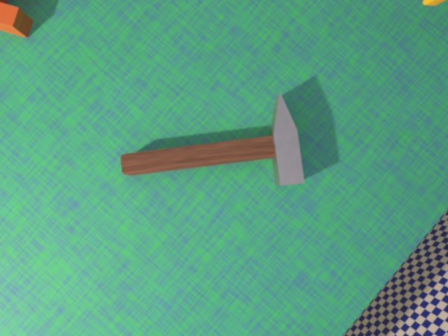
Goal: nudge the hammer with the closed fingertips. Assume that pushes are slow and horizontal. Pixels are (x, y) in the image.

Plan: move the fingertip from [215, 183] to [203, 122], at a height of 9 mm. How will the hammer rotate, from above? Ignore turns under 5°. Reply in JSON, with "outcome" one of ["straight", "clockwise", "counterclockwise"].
{"outcome": "clockwise"}
